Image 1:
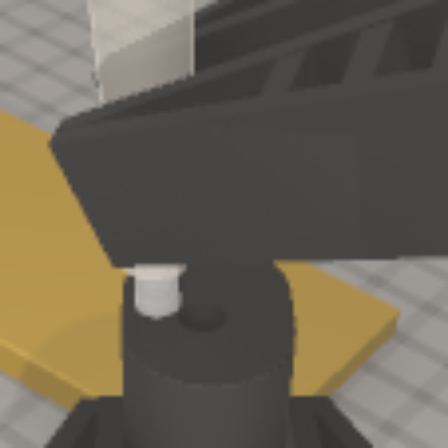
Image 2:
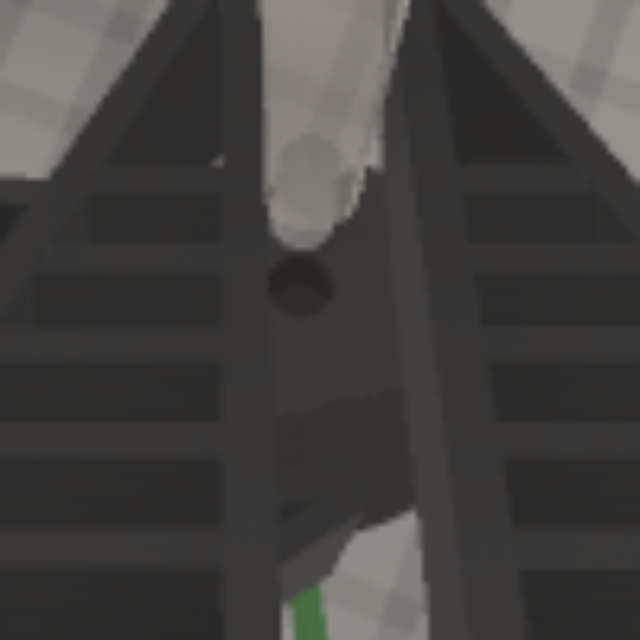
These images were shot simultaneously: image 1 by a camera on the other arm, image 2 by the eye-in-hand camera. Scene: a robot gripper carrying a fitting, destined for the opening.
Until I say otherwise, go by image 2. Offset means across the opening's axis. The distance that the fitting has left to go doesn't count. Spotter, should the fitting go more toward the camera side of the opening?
Yes
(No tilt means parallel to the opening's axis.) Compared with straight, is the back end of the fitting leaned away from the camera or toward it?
Away from the camera
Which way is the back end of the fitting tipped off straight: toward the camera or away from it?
The back end is tipped away from the camera.
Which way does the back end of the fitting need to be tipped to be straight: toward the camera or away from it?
The back end needs to be tipped toward the camera.
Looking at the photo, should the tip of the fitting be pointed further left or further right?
It should be pointed further right.
